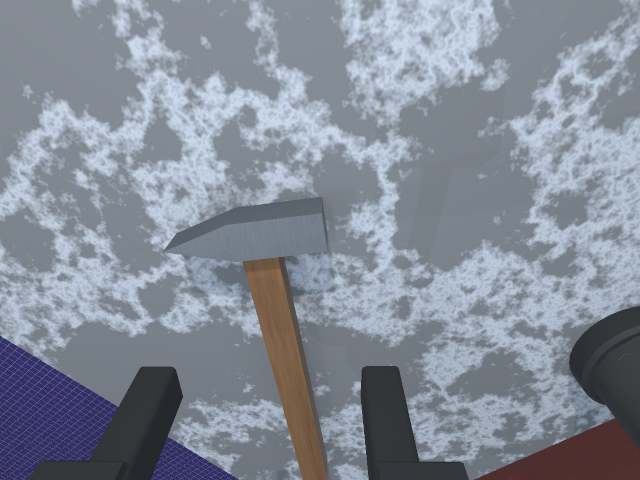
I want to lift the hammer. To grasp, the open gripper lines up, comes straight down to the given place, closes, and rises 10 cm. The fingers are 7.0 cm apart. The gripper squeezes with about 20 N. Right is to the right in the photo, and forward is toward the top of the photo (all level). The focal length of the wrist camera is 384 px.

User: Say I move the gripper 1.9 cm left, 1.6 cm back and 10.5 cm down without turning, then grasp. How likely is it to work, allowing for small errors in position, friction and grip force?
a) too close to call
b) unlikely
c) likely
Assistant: a

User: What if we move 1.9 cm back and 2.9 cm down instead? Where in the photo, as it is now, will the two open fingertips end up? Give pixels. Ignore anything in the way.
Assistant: (207, 362) and (353, 361)

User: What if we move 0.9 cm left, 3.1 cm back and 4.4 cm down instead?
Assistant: (201, 357) and (334, 357)
